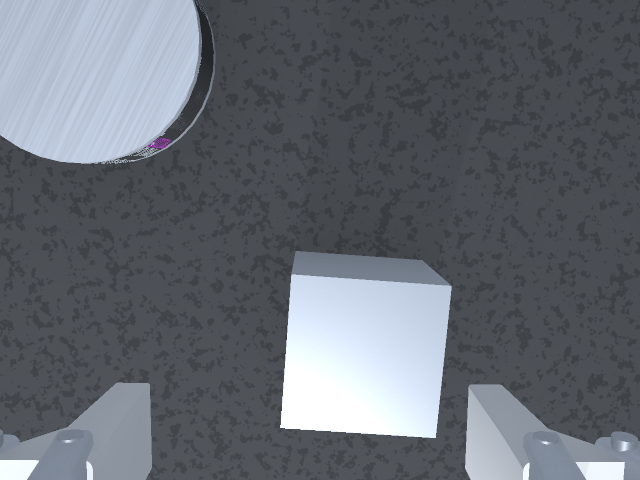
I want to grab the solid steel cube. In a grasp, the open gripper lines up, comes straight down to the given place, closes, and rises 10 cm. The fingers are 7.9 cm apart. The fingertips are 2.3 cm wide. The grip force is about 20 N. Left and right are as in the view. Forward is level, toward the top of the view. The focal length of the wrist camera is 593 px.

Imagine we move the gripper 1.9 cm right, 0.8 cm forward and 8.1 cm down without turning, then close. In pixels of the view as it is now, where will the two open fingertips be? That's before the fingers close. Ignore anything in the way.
[256, 314] and [461, 315]

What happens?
It's held firmly, and lifts cleanly.
